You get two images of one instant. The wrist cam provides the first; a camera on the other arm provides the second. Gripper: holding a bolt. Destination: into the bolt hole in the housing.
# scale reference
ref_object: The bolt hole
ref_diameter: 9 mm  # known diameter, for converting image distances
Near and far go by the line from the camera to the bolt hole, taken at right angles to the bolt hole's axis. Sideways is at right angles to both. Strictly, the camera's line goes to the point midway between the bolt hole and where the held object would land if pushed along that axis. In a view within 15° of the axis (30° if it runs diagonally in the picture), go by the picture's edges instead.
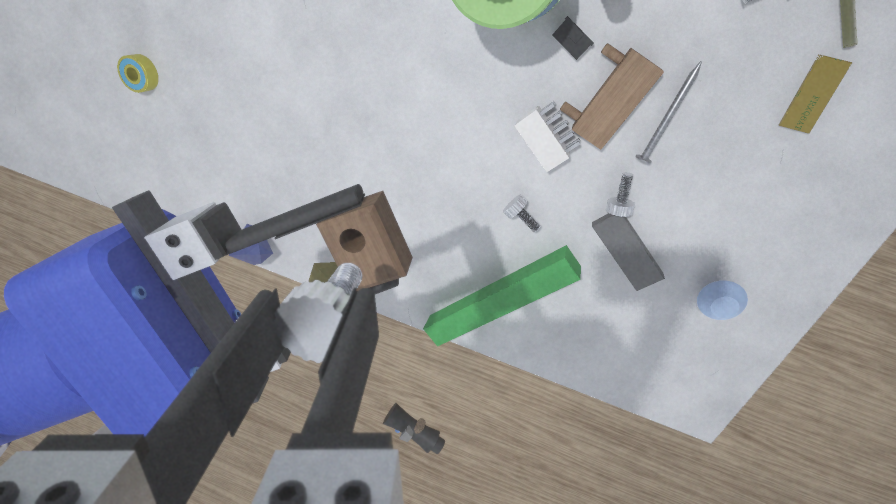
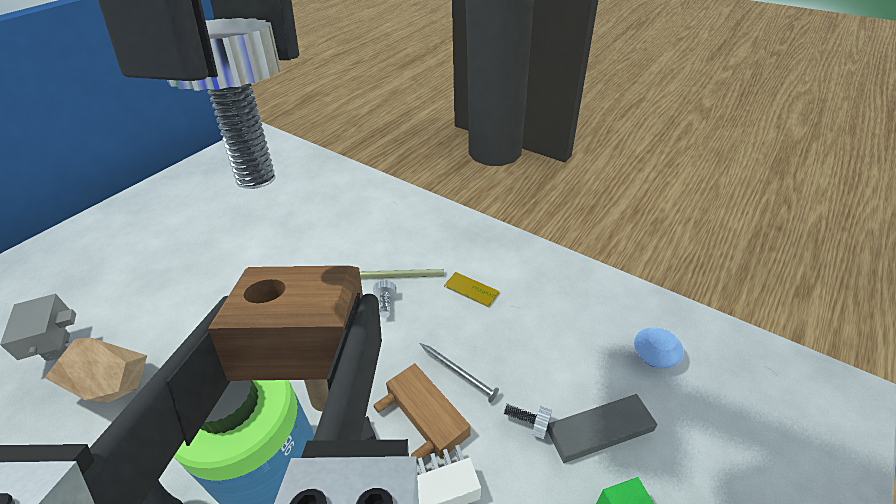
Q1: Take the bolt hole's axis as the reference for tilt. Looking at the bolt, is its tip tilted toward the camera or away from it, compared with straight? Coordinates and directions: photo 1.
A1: toward
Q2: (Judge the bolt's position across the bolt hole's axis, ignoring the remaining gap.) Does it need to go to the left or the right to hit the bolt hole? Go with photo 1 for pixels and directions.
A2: left
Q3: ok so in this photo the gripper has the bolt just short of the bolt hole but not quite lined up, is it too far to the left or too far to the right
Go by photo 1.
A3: too far to the right
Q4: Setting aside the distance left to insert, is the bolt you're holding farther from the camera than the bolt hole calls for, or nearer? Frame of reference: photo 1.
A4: Nearer
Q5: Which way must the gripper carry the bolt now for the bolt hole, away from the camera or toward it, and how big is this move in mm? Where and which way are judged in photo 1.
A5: Away from the camera, 3.0 mm.
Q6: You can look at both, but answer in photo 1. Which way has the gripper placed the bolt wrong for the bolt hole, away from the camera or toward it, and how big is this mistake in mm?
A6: Toward the camera, 3.0 mm.
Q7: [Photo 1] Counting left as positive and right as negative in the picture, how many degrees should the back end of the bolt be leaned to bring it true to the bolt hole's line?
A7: -3°
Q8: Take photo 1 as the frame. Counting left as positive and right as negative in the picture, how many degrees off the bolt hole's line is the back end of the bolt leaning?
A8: 3°
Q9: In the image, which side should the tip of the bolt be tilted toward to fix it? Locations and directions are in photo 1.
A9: Left
